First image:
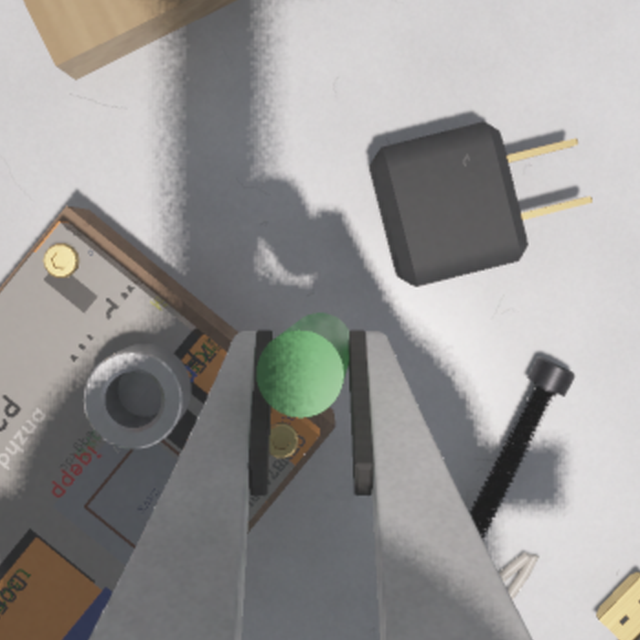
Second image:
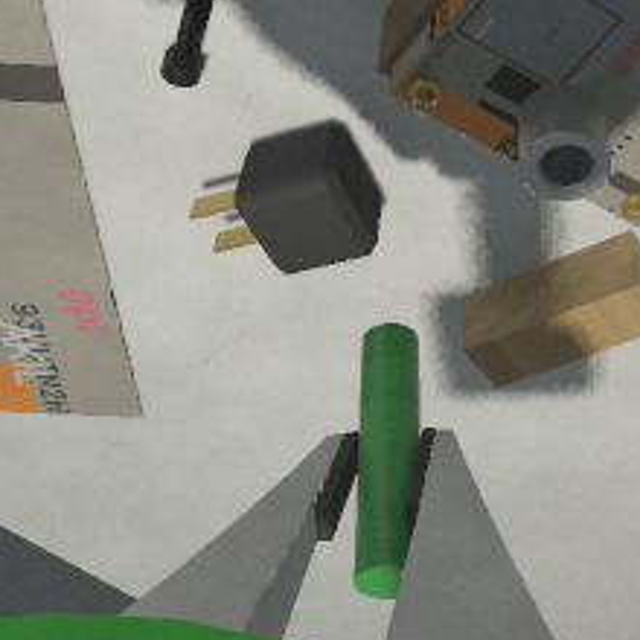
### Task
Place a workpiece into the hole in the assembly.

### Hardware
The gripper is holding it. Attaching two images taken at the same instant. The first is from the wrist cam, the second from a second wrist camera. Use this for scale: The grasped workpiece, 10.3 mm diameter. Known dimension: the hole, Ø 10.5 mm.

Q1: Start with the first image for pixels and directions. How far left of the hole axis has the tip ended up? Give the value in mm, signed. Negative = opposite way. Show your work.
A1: Tip at (319, 345), hole at (132, 400)
Gap along the axis ≈ 29.8 mm
Pushed straight in, it lands at (318, 330)
Its miss has a component of 186.1 px right
Scale that way ≈ 5.42 px/mm
Offset = 186.1 / 5.42 = 34.3 mm
Answer: -34.3

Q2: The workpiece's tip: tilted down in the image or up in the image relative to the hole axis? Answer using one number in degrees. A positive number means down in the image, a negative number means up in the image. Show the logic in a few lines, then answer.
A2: Tip at (319, 345)
30 mm back along its center line: (307, 363)
If it were straight, that would be at (322, 366)
The difference has a component of 3.1 px up in the image
At about 7.64 px/mm, that's 3.1 / 7.64 = 0.4 mm
Its tail end leans asin(0.4 / 30) = 1° that way, so its tip points down in the image
Answer: 1

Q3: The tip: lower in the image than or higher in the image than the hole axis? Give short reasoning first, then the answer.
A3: Tip at (319, 345), hole at (132, 400)
Gap along the axis ≈ 29.8 mm
Pushed straight in, it lands at (318, 330)
Its miss has a component of 69.5 px up in the image
Scale that way ≈ 5.4 px/mm
Offset = 69.5 / 5.4 = 12.9 mm
Answer: Higher

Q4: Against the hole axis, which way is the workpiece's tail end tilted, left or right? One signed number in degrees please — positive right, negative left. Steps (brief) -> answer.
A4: Tip at (319, 345)
30 mm back along its center line: (307, 363)
If it were straight, that would be at (322, 366)
The difference has a component of 14.5 px left
At about 7.66 px/mm, that's 14.5 / 7.66 = 1.9 mm
Its tail end leans asin(1.9 / 30) = 4° that way, so its tip points right
Answer: -4
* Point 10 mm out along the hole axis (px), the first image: (123, 408)
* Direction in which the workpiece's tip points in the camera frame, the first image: [0.06, -0.01, 1.00]
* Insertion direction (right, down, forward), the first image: [0.00, -0.03, 1.00]
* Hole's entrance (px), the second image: (566, 168)
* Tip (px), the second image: (390, 341)
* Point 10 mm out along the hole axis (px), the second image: (570, 203)
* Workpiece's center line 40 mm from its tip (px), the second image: (389, 557)
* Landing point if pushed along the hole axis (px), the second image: (400, 224)

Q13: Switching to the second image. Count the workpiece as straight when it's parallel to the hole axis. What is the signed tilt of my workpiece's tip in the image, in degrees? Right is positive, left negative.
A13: -4°

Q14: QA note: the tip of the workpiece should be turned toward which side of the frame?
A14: Right
